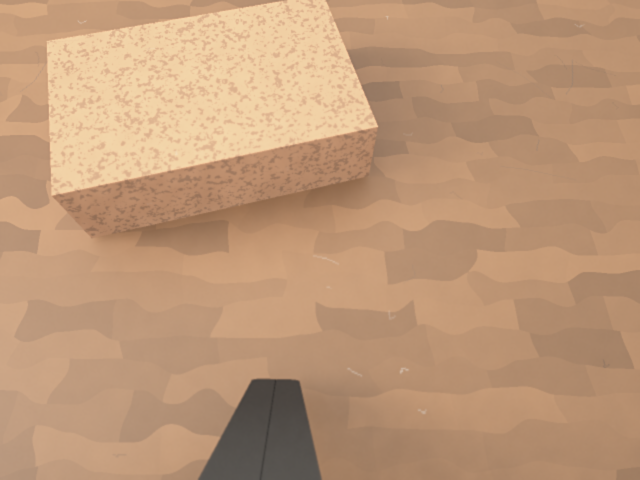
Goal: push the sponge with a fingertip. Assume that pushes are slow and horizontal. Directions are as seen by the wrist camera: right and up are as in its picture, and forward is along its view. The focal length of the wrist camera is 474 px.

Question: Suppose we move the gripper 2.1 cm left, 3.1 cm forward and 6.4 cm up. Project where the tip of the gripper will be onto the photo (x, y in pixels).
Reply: (222, 161)

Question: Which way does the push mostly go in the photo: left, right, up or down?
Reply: up

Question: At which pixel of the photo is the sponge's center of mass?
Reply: (212, 110)

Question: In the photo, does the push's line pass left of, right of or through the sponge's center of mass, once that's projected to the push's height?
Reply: Through it

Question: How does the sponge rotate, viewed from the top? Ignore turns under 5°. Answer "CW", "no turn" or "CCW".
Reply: no turn
